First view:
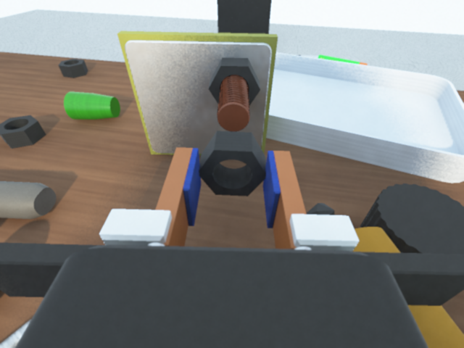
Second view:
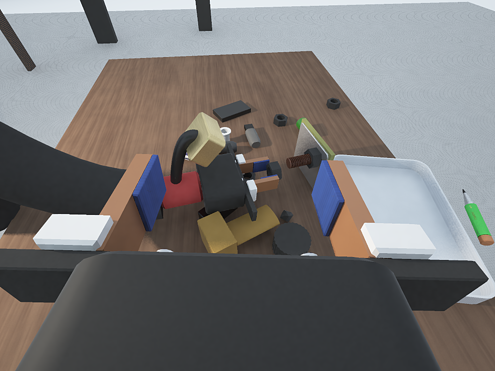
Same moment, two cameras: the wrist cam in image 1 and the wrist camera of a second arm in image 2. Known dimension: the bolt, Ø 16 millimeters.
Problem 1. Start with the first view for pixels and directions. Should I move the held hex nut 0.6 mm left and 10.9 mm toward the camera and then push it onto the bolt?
Yes. It's already straight, so go ahead.
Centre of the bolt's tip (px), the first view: x=233, y=118
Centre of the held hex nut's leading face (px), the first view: x=233, y=154
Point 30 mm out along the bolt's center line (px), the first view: x=232, y=158
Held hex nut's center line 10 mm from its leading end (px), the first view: x=232, y=169
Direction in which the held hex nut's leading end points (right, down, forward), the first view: [0.03, -0.68, 0.73]
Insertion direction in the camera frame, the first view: [0.01, -0.68, 0.73]
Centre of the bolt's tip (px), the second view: x=288, y=163
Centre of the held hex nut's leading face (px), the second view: x=278, y=170
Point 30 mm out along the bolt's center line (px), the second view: x=268, y=167
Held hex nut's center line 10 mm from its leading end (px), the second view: x=271, y=172
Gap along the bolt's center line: 14.0 mm
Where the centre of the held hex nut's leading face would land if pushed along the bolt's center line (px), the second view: x=287, y=168
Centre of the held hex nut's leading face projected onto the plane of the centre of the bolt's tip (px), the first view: x=234, y=137
